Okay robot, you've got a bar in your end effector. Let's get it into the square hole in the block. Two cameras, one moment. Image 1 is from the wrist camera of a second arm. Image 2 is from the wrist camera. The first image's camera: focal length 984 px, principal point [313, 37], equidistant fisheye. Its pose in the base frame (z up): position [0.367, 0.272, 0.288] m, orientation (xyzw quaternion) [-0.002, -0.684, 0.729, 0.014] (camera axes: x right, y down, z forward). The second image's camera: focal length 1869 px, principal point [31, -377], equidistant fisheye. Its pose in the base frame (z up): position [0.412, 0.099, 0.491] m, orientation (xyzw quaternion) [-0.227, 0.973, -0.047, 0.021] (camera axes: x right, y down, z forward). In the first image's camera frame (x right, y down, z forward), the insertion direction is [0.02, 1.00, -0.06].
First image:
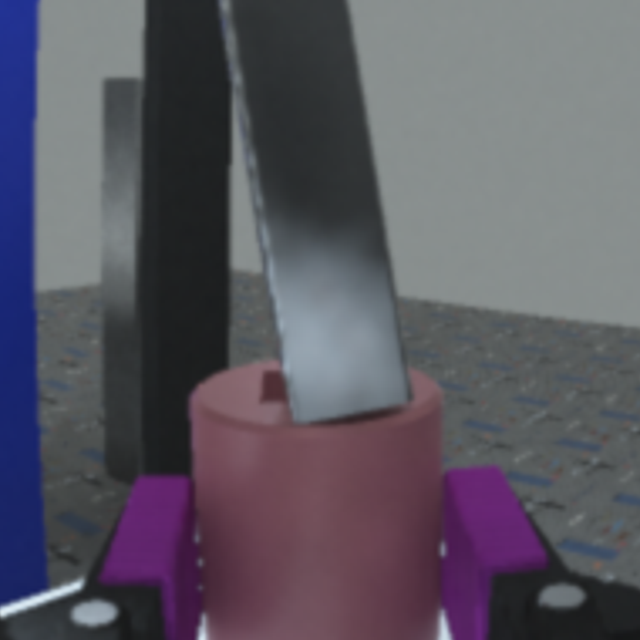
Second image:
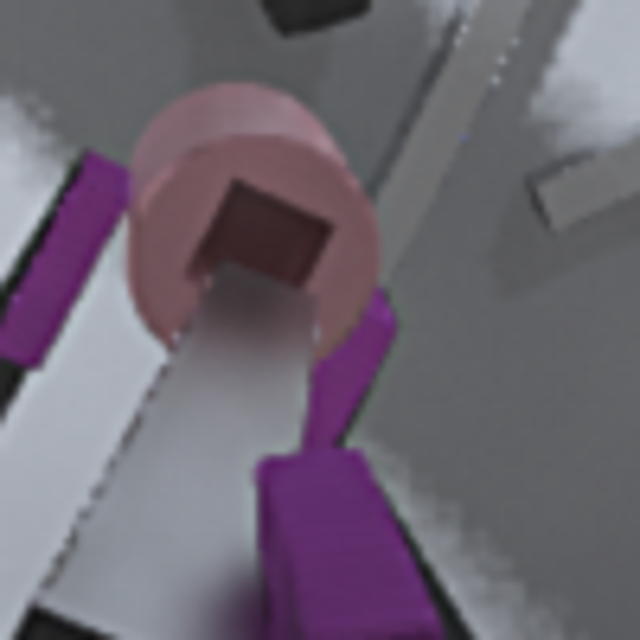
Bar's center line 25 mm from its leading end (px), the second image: [236, 368]
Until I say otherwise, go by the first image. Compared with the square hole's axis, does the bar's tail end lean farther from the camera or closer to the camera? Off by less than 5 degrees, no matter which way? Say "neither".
neither
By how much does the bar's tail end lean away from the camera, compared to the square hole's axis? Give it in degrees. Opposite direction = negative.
0
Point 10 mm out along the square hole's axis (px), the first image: [315, 315]
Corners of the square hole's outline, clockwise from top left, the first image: [262, 371], [369, 368], [378, 399], [259, 403]
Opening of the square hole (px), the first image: [317, 385]
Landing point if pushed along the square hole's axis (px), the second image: [249, 326]
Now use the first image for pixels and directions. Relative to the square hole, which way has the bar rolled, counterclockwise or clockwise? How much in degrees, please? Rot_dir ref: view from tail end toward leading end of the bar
5 degrees counterclockwise
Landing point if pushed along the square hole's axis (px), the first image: [347, 406]
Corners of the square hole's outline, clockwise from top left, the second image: [233, 176], [337, 224], [284, 325], [180, 277]
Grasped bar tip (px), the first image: [346, 396]
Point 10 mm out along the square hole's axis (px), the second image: [264, 268]
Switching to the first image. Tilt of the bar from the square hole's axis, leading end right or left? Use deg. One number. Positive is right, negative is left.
8
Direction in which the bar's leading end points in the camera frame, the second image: [0.18, 0.18, 0.97]
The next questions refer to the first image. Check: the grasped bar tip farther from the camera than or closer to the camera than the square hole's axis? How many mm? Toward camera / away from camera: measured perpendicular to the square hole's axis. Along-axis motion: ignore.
10 mm closer
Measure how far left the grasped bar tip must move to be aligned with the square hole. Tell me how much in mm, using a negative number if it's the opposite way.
4
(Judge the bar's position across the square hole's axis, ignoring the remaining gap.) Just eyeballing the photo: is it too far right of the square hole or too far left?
It's too far right.
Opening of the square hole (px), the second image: [259, 251]
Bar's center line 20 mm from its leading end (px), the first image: [321, 245]
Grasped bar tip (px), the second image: [249, 329]
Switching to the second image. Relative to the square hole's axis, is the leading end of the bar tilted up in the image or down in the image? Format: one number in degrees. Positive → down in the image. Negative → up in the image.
4
